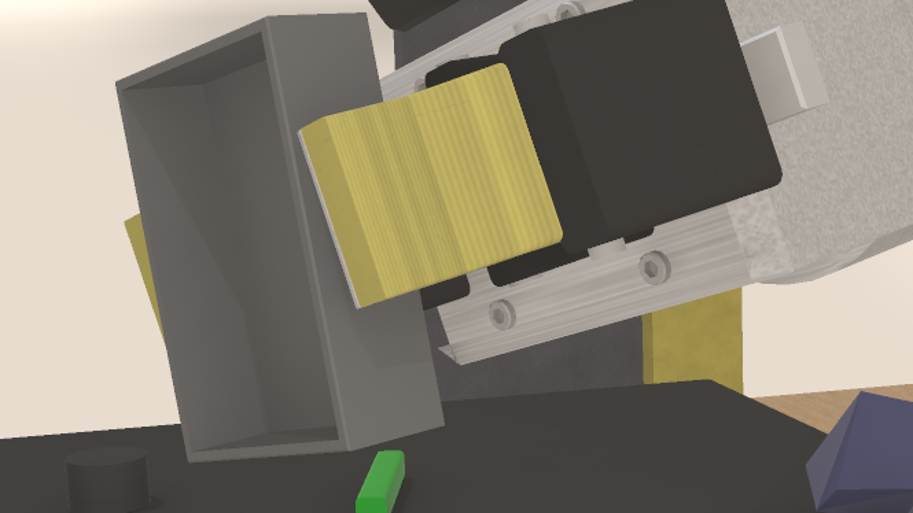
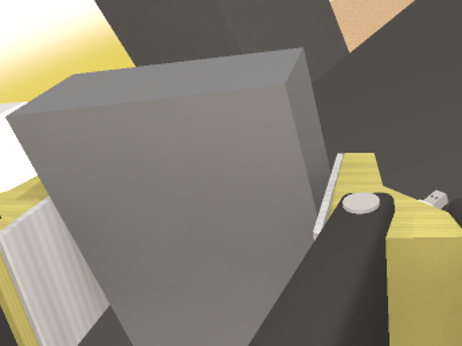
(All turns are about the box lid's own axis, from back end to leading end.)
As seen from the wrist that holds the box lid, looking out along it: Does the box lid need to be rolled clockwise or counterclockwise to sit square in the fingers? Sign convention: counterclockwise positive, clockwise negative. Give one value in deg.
-6
